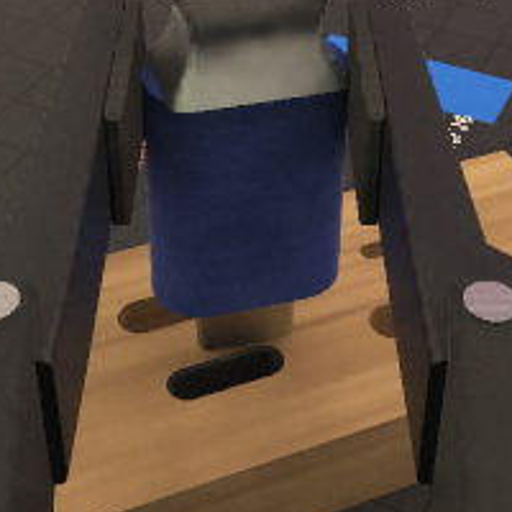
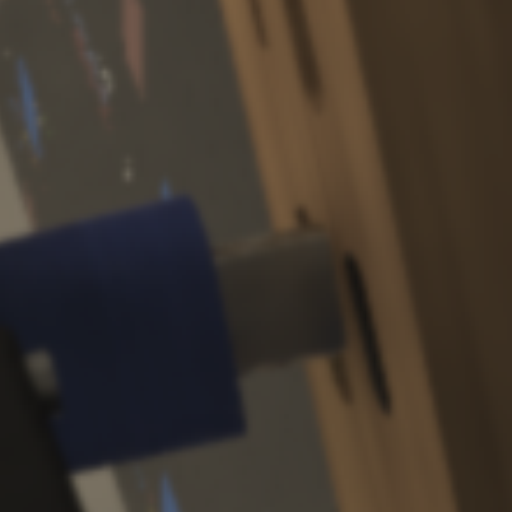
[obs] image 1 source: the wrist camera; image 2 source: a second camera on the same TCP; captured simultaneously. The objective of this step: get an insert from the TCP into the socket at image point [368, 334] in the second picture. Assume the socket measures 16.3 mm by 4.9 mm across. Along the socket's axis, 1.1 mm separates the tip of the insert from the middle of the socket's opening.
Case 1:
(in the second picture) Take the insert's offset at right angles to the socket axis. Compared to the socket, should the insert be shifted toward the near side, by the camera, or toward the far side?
Toward the near side, 2.8 mm.

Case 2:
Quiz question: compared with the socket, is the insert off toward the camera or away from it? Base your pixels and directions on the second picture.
Away from it

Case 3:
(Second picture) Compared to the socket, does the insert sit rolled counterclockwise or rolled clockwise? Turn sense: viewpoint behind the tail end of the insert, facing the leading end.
Clockwise

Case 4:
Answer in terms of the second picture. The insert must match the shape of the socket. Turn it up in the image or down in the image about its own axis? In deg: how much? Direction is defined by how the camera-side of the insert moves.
6 degrees up

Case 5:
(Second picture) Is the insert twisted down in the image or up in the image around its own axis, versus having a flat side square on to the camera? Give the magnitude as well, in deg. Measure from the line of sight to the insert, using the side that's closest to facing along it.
20 degrees down

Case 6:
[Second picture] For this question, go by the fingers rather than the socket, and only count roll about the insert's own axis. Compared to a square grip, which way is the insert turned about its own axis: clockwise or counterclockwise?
Counterclockwise

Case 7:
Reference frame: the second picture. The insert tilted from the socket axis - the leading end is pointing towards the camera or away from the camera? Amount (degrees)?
1 degree towards

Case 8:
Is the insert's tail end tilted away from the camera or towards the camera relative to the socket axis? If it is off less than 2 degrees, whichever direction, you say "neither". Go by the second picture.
neither
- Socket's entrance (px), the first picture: [226, 372]
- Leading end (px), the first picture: [245, 337]
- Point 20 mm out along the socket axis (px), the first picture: [224, 264]
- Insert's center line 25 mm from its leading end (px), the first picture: [245, 197]
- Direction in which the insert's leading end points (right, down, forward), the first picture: [-0.01, 0.87, 0.49]
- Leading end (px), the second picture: [334, 286]
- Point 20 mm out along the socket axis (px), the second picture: [165, 387]
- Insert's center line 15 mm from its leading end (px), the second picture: [183, 323]
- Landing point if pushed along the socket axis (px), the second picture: [345, 283]
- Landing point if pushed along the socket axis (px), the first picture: [245, 342]

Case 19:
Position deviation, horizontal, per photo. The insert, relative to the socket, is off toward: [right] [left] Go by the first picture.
Right

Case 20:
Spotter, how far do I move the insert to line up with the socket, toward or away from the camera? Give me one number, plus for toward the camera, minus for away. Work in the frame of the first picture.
+5.5 mm

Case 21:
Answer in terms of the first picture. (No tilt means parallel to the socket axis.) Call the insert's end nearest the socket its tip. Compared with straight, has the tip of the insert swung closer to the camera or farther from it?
closer

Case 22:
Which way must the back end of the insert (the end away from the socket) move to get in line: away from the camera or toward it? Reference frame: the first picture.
Toward it
